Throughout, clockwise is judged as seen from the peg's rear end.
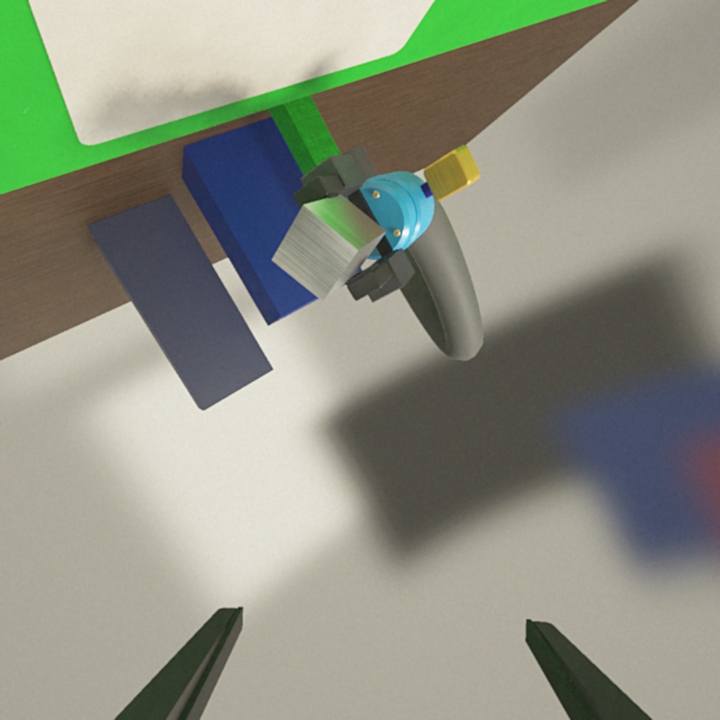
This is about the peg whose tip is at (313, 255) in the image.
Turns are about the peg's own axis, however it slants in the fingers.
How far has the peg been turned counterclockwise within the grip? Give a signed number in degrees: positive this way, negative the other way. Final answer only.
-22
